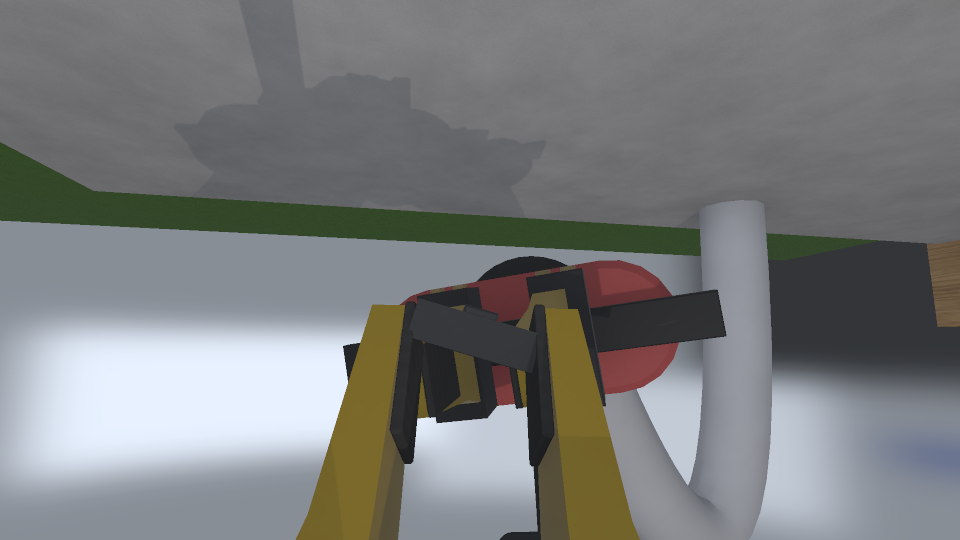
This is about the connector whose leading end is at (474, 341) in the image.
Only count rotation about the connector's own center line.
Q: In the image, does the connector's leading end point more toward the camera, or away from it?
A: Away
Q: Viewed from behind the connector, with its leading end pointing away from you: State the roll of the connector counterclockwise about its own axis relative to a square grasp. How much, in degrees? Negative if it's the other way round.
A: -15.1
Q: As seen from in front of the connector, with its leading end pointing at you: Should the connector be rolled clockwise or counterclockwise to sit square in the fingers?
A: Clockwise
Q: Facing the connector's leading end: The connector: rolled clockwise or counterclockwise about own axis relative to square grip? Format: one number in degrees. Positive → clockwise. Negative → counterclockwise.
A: -15.1
